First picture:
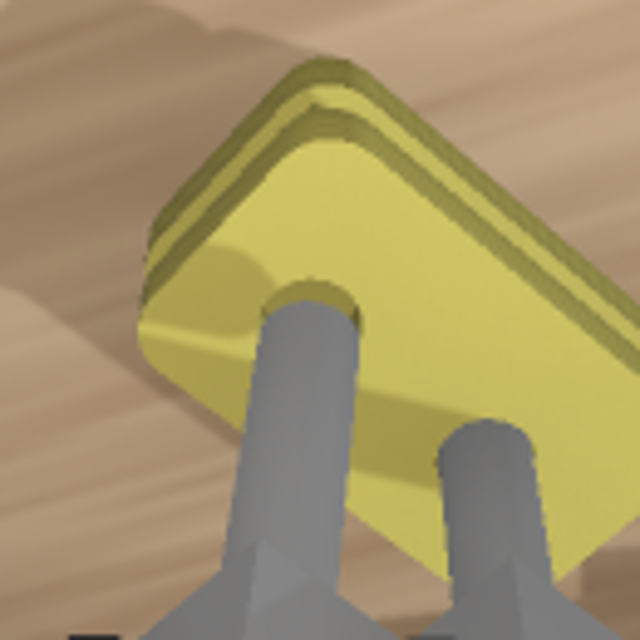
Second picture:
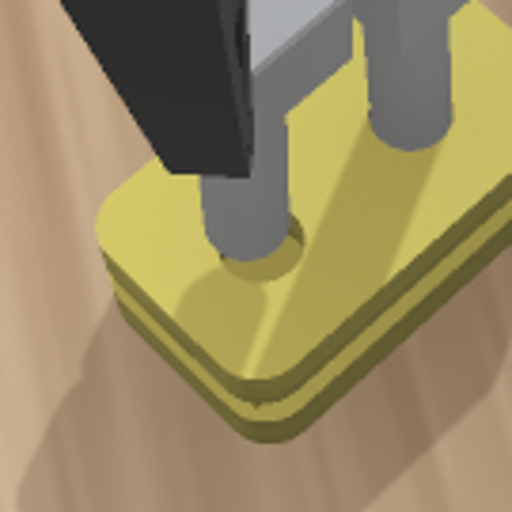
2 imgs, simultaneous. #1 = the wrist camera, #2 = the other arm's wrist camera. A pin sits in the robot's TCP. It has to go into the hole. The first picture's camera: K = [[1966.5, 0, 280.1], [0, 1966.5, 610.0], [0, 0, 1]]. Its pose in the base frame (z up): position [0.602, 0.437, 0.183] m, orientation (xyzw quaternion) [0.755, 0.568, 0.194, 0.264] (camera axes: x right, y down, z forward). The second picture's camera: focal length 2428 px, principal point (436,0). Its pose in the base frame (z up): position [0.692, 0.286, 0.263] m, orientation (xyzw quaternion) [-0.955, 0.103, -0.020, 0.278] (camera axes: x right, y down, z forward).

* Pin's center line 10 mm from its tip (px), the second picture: (244,190)
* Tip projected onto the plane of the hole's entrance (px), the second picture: (250,242)
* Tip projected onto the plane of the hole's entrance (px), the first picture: (310,313)
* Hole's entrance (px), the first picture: (310,325)
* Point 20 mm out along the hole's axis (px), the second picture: (246,157)
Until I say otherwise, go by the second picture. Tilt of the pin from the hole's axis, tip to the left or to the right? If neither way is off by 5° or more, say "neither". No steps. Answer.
neither
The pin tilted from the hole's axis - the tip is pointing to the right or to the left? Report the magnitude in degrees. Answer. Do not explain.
Left, 3°
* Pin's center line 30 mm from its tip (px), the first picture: (283,543)
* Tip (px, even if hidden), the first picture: (310,336)
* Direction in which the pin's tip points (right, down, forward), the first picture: [0.08, -0.67, 0.74]
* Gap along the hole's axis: 4 mm
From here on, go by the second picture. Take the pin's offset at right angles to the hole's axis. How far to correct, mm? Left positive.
-1 mm
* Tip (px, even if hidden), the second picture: (247,225)
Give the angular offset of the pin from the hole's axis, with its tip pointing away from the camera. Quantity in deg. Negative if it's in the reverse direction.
5
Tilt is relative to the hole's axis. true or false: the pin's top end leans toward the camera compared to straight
true
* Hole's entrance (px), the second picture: (261,242)
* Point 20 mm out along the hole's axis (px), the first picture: (311,441)
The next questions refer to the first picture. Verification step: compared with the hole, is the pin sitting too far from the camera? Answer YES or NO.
NO
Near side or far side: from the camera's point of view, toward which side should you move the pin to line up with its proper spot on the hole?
Far side
